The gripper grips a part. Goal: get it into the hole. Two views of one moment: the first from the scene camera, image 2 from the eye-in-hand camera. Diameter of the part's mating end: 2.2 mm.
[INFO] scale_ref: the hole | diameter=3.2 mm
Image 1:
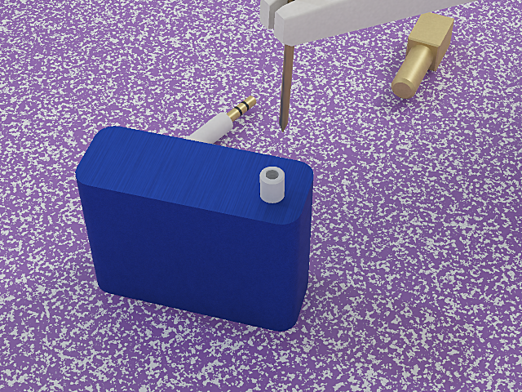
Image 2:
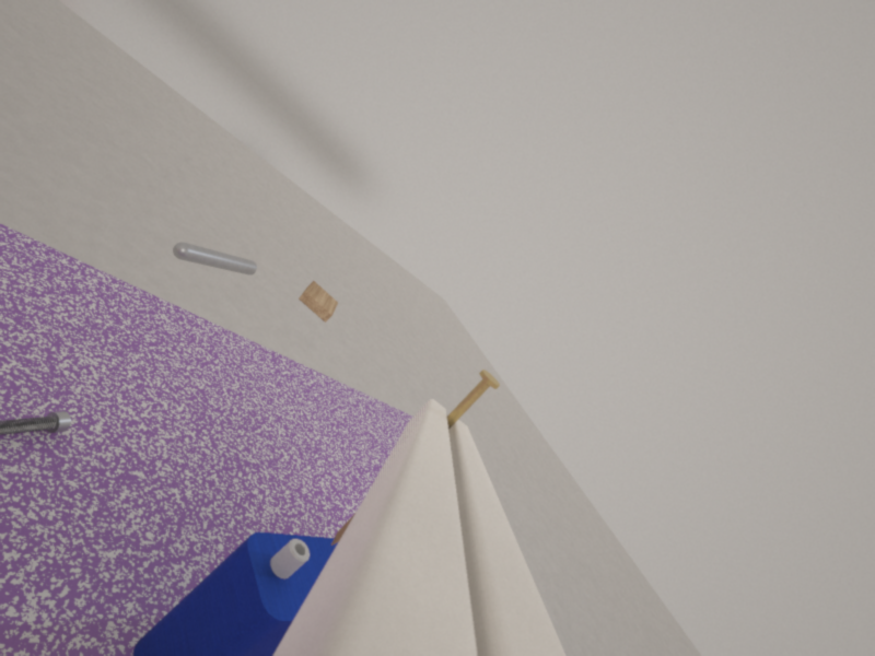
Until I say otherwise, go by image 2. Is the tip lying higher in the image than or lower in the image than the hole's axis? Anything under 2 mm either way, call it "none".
lower
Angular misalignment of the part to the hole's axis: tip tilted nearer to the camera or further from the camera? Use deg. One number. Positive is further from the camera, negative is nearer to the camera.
+1
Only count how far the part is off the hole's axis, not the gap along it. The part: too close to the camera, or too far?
Too close
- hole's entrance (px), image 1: [272, 174]
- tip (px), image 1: [282, 131]
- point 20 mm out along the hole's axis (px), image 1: [272, 112]
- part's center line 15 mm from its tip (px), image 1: [286, 86]
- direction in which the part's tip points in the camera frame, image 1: [-0.04, 0.64, 0.77]
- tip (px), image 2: [331, 544]
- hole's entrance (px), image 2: [300, 549]
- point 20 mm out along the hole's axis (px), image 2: [358, 496]
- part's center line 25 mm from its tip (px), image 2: [402, 470]
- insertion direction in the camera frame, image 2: [-0.71, 0.68, 0.19]
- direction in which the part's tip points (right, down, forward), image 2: [-0.66, 0.73, 0.20]
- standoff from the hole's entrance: 9.4 mm
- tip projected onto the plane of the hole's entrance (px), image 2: [303, 569]
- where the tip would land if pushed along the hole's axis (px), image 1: [282, 160]
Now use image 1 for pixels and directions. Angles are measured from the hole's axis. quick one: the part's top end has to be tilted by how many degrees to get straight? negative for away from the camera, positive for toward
-3°
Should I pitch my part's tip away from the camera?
No.
